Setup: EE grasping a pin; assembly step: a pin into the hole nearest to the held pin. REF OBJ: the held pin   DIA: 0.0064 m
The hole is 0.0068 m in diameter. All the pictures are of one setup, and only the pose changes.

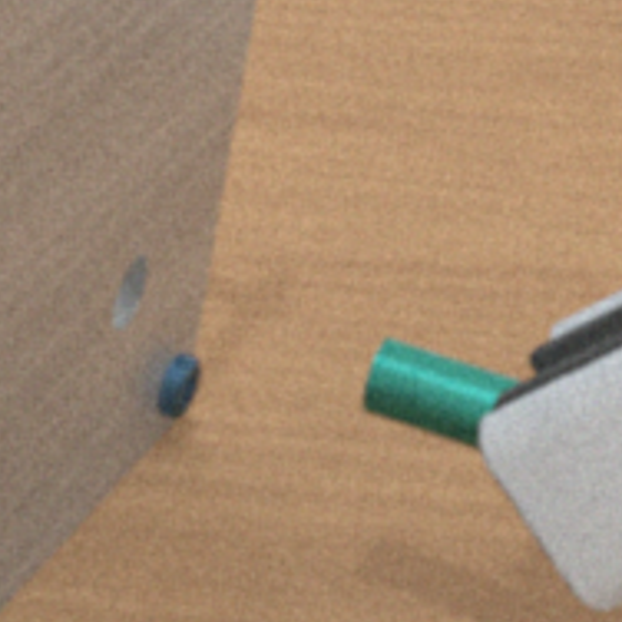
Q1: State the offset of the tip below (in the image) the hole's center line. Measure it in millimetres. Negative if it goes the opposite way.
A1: 0.0
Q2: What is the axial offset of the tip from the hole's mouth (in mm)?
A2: 21.8 mm

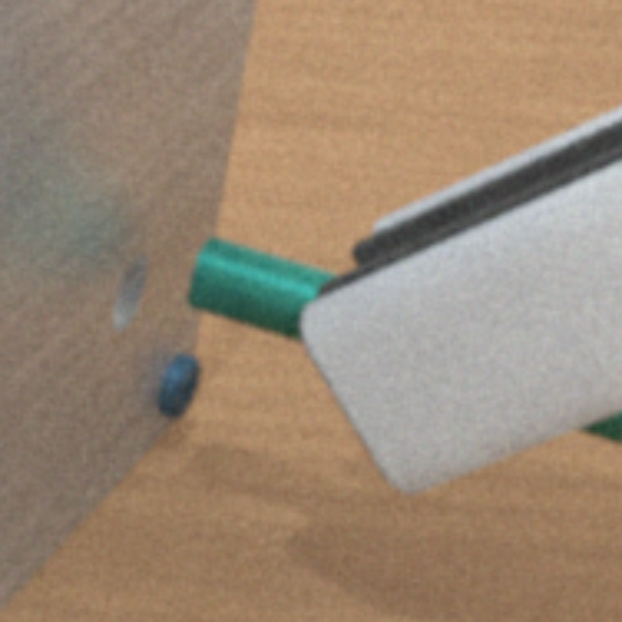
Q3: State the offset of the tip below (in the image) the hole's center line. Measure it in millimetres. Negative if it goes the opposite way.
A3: -3.5
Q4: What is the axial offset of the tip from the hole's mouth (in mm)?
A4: 3.9 mm
